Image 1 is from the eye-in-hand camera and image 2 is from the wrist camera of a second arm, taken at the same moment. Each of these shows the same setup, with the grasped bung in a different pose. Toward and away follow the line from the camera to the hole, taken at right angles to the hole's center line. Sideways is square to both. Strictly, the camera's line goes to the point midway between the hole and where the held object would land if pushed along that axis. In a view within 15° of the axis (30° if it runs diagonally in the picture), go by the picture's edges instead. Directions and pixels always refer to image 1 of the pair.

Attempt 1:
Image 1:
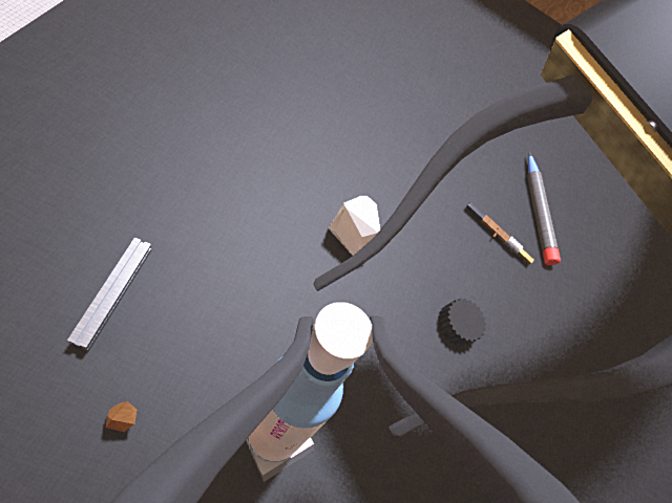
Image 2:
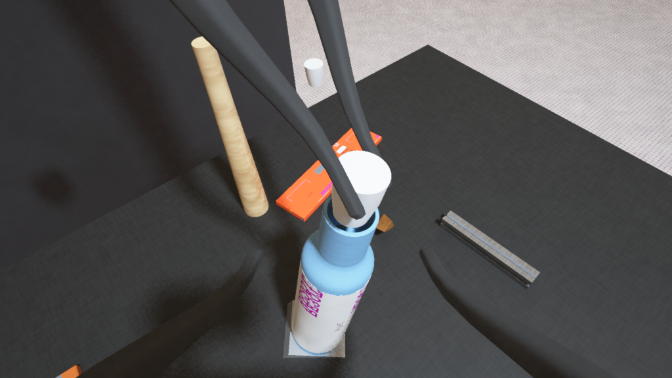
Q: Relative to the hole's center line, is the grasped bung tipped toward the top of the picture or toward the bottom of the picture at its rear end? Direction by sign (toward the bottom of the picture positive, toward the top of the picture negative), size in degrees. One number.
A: 0
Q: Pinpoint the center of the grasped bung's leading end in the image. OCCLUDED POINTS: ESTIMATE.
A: x=327, y=355
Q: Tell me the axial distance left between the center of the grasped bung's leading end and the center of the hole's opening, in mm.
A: 0.2

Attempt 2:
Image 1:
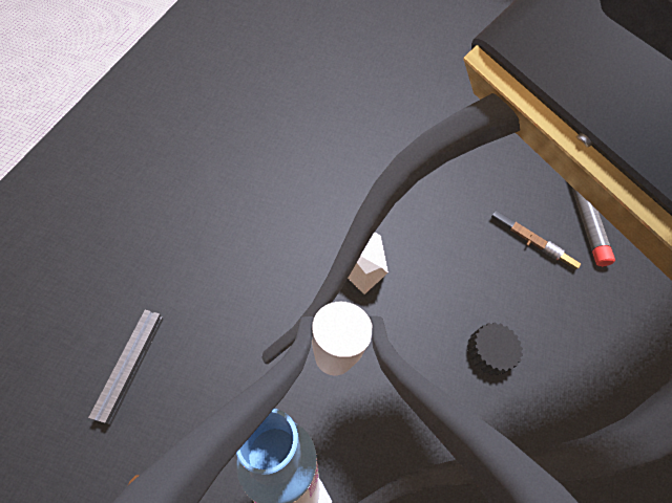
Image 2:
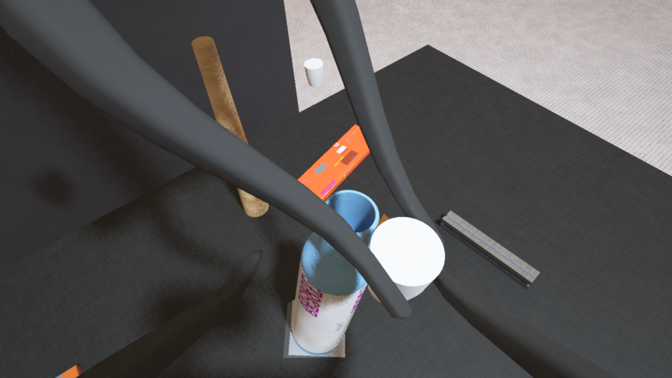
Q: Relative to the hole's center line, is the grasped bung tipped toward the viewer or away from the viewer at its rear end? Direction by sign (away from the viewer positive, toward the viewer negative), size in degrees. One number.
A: -1
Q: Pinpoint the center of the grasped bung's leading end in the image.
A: x=334, y=356
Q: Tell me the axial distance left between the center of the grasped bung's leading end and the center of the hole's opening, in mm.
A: 10.9

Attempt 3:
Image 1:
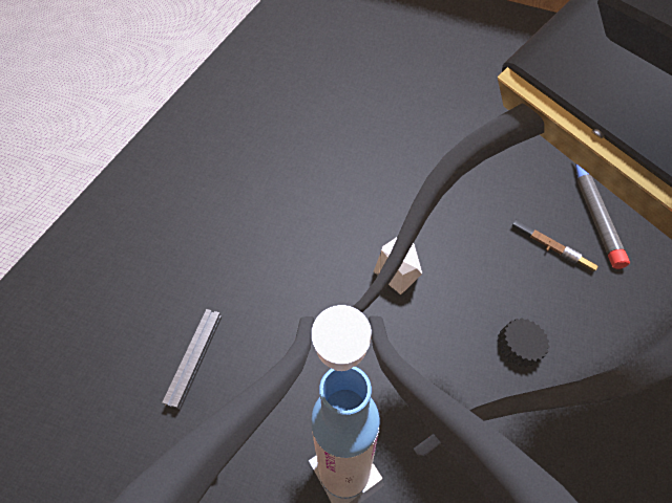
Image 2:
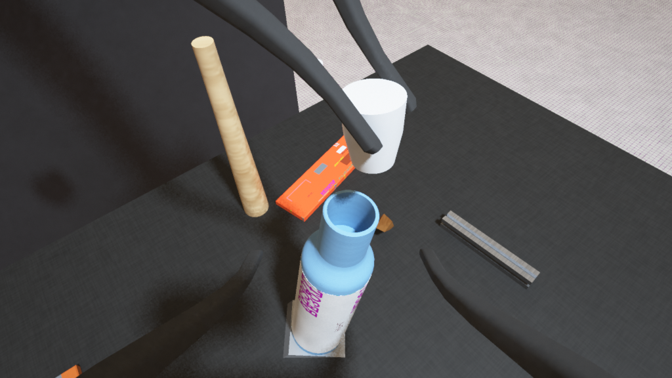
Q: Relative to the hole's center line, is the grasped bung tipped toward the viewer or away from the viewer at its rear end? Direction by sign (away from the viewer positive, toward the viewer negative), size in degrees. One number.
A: -14
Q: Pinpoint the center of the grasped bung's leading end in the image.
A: x=341, y=351
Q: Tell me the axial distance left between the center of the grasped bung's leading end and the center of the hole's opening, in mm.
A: 27.9

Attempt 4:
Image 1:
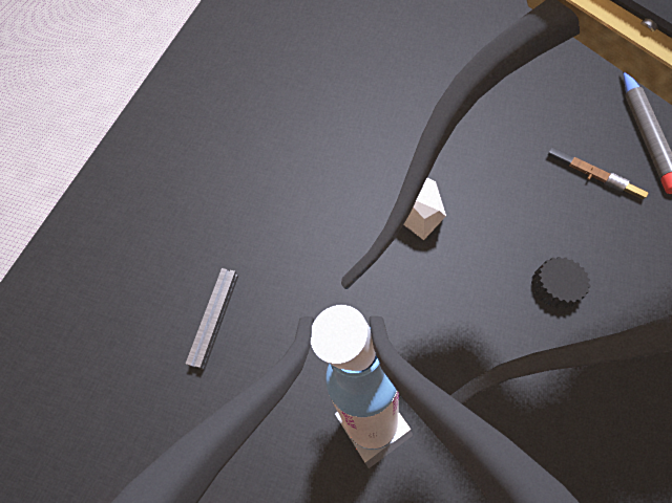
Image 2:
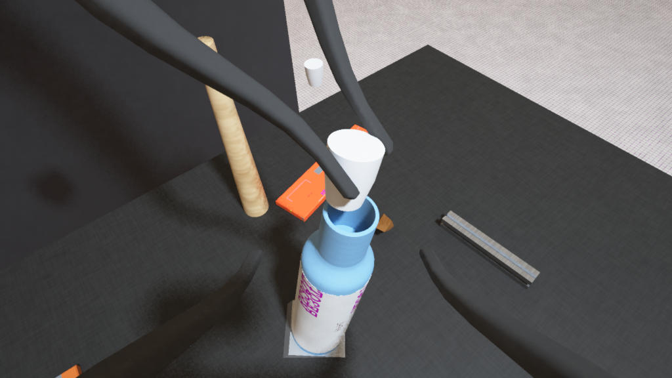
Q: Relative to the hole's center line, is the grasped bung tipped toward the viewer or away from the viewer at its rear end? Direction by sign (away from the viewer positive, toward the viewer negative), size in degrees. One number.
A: -3
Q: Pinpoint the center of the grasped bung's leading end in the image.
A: x=357, y=351
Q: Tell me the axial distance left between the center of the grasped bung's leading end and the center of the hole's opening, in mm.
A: 6.7

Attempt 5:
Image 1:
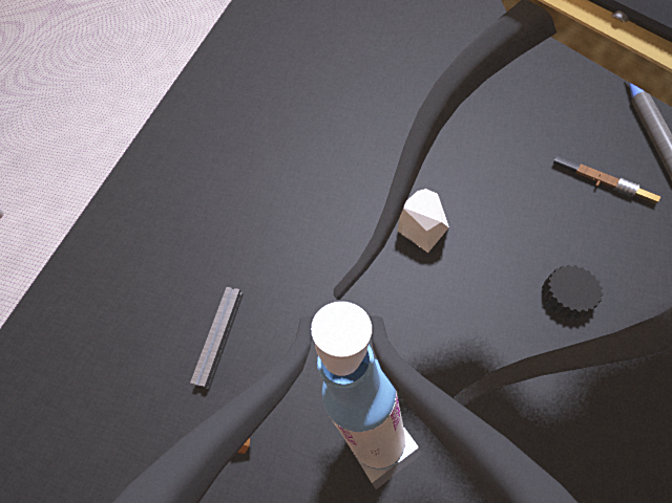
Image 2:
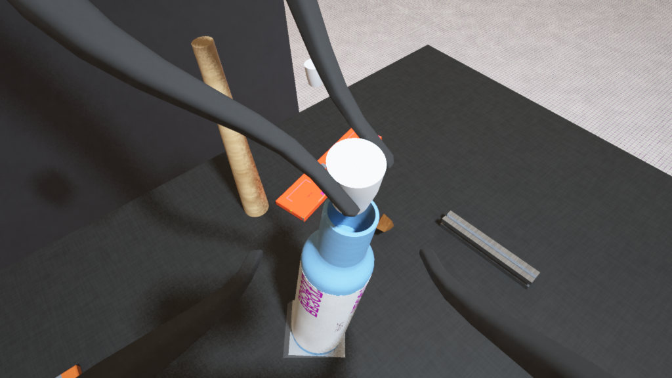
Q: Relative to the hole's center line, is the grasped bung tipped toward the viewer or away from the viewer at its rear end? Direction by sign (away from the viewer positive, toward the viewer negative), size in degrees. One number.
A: -4
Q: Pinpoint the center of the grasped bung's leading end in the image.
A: x=341, y=357
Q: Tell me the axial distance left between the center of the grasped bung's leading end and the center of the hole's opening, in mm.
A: 6.4

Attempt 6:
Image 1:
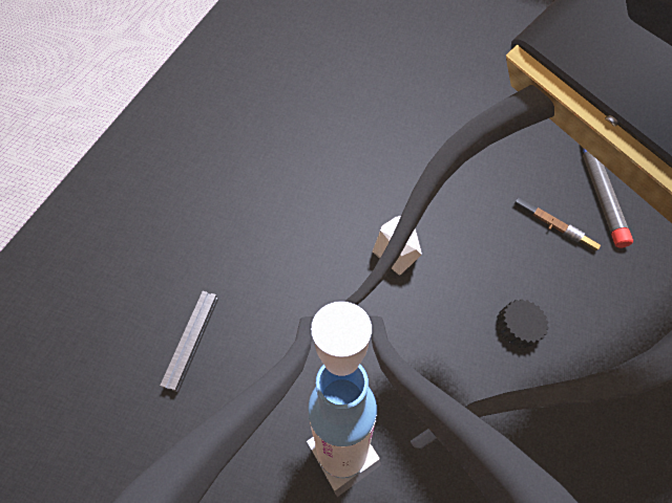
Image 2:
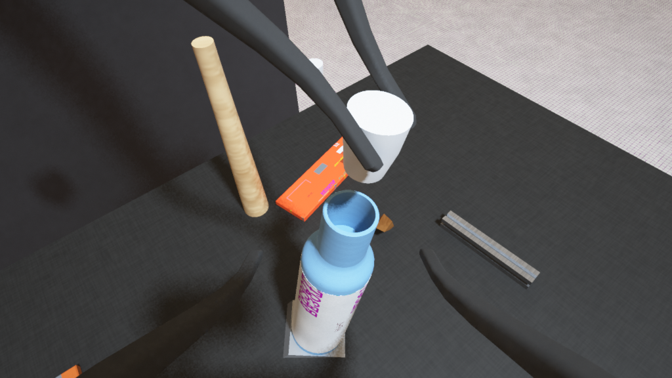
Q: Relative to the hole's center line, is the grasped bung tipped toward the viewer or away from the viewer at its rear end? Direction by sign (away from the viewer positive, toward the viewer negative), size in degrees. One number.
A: 0
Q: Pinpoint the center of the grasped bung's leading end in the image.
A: x=341, y=357
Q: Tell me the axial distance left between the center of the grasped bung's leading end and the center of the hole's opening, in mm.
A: 24.6
